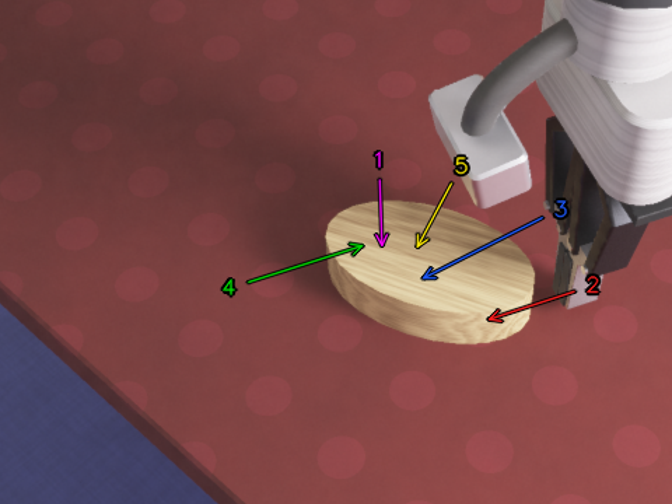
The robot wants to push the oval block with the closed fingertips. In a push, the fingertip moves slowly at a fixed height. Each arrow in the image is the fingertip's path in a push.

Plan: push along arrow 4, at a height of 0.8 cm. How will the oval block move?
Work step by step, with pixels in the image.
The push goes from (248, 282) to (362, 245).
In the image, it goes mostly right.
The center of mass is at (428, 271). Projected to the push's height, it's at (428, 278).
The push's line passes above the center of mass.
Pushing right, above the center of mass, turns it clockwise.
Answer: It slides, and turns clockwise by about 15° (seen from above).
